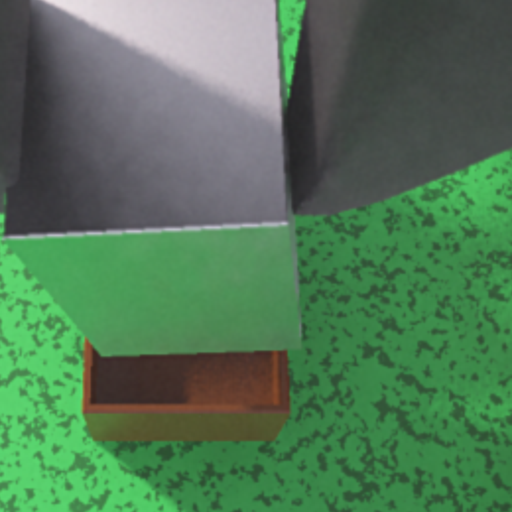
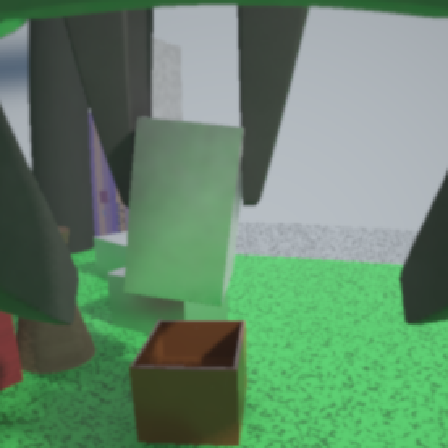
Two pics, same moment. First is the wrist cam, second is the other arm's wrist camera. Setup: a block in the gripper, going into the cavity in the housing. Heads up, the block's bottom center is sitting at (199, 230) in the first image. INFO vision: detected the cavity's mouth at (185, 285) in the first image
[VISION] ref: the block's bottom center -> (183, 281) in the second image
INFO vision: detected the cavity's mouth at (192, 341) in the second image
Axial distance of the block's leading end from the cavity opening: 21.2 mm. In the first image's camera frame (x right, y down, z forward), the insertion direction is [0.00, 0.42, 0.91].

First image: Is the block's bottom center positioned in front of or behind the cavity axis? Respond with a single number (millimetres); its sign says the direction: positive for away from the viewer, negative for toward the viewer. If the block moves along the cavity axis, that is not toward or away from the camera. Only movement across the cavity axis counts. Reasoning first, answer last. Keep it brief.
The first image: bottom at (199, 230), cavity at (185, 285)
The second image: bottom at (183, 281), cavity at (192, 341)
Let g be the gap along the axis, d the offset away from the first image's camera, and s the offset to the right in the first image
s ≈ 1.6 mm
In the first image it looks 8.2 mm out along the axis: 0.29 g + 0.96 d - 0.02 s = 8.2
In the second image it looks 19.0 mm out along the axis: 0.92 g - 0.37 d + 0.1 s = 19.0
Solving: g = 21.3 mm, d = 2.1 mm
Answer: +2.1
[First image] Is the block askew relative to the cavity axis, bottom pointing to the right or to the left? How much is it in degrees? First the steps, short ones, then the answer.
Bottom at (199, 230)
30 mm back along its center line: (170, 144)
If it were straight, that would be at (205, 144)
The difference has a component of 35.5 px to the left
At about 8.27 px/mm, that's 35.5 / 8.27 = 4.3 mm
Its top leans asin(4.3 / 30) = 8° that way, so its bottom points to the right
Answer: right, 8°
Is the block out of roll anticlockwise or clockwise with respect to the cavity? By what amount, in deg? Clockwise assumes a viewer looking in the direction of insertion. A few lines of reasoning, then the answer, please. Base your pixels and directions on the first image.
Across its bottom, its midline runs from (105, 234) to (295, 225)
Matched to the cavity, that would run from (105, 234) to (295, 225)
So it's rolled about 0°
Answer: 0°
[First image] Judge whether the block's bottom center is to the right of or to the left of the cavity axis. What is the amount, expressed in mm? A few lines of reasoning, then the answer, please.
Bottom at (199, 230), cavity at (185, 285)
Gap along the axis ≈ 21.2 mm
Pushed straight in, it lands at (195, 274)
Its miss has a component of 9.6 px to the right
Scale that way ≈ 6.05 px/mm
Offset = 9.6 / 6.05 = 1.6 mm
Answer: right, 1.6 mm
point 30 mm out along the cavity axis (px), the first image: (188, 221)
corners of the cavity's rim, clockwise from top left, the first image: (97, 177), (272, 177), (282, 404), (89, 404)
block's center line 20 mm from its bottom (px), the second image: (189, 219)
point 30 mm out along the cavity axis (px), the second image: (188, 252)
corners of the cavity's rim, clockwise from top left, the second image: (161, 320), (242, 321), (233, 367), (133, 365)
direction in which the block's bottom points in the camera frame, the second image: [-0.12, 0.94, 0.31]
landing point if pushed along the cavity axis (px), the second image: (186, 343)
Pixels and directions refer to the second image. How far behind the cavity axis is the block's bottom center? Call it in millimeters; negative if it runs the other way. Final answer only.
-1.6
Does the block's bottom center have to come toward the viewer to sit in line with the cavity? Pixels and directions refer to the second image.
no
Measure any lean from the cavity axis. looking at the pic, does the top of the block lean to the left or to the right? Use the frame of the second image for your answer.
right
